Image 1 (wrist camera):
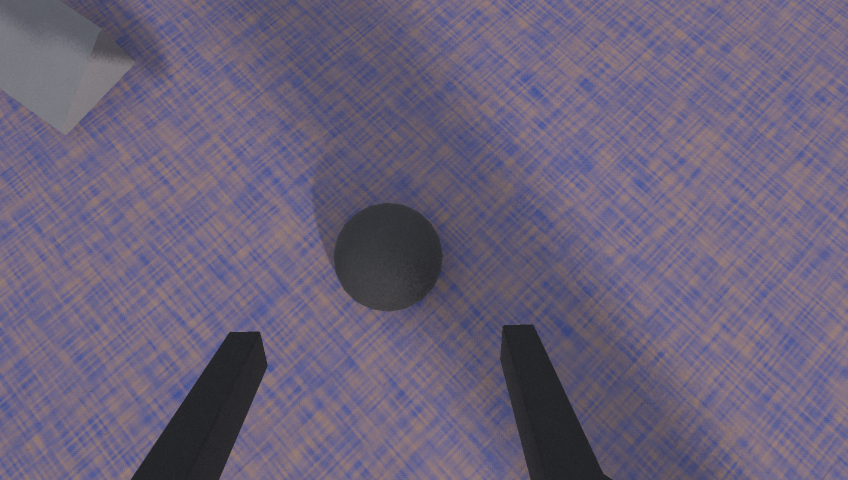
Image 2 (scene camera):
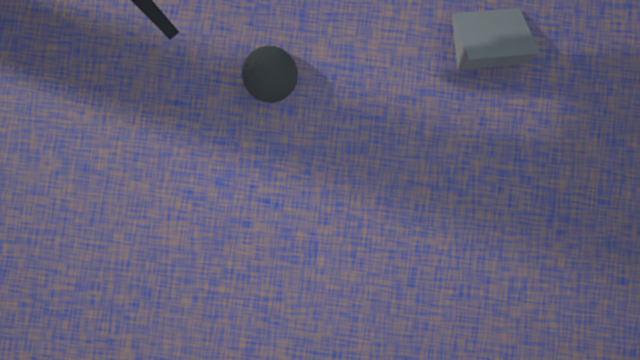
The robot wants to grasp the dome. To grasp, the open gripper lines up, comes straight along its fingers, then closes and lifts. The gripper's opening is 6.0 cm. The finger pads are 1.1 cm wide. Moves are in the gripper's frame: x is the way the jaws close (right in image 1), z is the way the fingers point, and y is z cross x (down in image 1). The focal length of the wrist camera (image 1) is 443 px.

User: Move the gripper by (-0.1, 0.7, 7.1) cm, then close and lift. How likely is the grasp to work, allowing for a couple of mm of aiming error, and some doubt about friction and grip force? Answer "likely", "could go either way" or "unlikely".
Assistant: likely
